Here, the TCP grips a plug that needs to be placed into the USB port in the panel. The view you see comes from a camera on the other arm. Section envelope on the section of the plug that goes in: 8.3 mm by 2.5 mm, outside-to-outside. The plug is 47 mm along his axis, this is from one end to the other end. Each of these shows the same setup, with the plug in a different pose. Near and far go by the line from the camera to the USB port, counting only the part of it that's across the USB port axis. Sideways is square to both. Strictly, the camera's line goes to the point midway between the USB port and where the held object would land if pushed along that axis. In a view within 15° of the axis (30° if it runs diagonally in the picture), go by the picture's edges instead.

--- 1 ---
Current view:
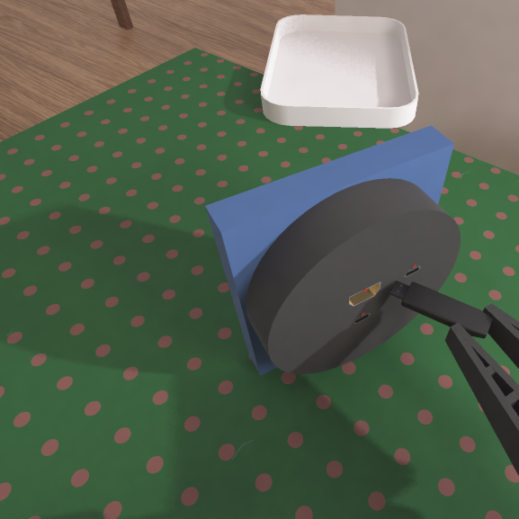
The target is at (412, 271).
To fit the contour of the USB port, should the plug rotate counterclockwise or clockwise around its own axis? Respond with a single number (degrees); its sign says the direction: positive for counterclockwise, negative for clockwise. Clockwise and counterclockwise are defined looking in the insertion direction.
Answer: -1.3
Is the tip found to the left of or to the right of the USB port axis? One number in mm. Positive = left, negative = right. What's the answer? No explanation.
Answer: 12
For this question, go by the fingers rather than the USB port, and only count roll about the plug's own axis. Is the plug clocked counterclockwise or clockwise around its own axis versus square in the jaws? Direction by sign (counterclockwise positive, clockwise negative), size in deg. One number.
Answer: 1.0
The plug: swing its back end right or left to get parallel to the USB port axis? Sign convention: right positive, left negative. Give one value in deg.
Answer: -26.0
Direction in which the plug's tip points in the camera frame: [-0.89, -0.38, 0.26]

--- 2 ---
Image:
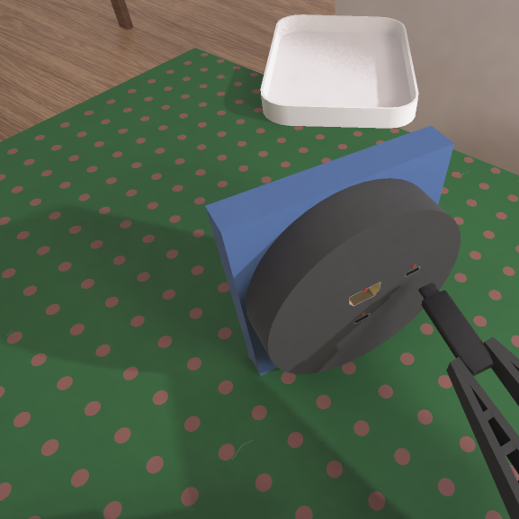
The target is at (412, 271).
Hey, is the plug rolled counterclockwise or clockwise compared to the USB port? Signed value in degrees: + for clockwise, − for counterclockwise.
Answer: -9.6
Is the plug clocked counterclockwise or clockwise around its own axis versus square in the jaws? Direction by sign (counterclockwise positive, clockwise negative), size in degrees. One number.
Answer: 0.1
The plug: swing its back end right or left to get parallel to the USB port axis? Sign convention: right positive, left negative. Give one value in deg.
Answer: 6.8
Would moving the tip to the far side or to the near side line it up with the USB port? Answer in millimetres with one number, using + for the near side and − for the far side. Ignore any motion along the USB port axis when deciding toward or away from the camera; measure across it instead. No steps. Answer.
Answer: 1
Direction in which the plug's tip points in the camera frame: [-0.39, -0.71, 0.58]

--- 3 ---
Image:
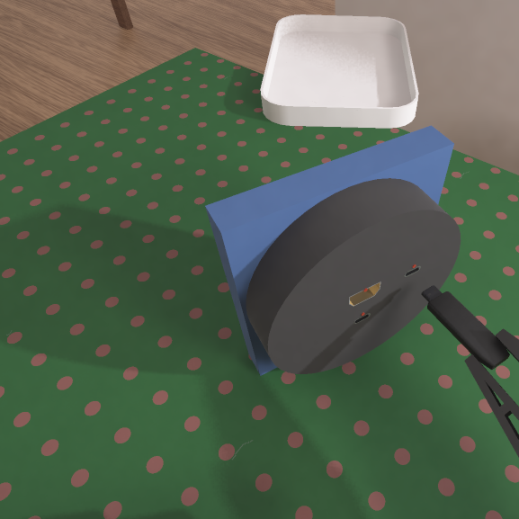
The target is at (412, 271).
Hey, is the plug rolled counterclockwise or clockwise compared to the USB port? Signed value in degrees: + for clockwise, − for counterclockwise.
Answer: -2.5
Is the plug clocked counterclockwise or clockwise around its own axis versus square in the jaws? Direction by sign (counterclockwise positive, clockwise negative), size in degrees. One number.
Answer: -29.1
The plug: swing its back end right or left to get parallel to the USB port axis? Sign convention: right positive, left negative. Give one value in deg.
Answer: -3.1
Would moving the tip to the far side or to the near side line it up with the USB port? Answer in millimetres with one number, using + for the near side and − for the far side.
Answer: 4
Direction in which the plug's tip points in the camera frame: [-0.55, -0.63, 0.55]

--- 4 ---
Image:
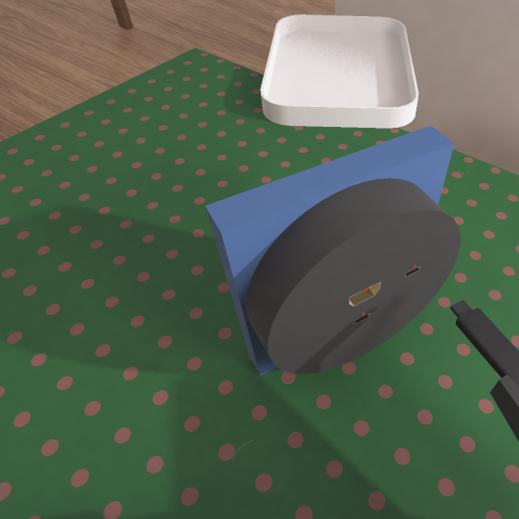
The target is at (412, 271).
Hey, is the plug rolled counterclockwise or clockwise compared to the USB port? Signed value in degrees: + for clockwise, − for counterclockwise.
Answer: 2.0
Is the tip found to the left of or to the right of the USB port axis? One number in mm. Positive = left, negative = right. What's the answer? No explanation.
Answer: -5
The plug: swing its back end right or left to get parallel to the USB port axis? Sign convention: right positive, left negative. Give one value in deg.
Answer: 1.2
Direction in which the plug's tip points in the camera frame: [-0.49, -0.67, 0.55]

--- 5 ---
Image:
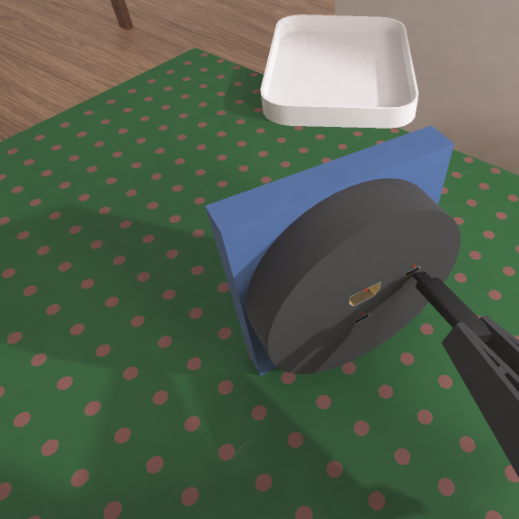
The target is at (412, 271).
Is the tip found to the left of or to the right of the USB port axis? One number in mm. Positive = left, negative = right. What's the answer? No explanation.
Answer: -1
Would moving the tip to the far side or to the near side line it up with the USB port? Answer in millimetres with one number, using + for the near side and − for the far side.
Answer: 1
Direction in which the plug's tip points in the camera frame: [-0.42, -0.56, 0.71]
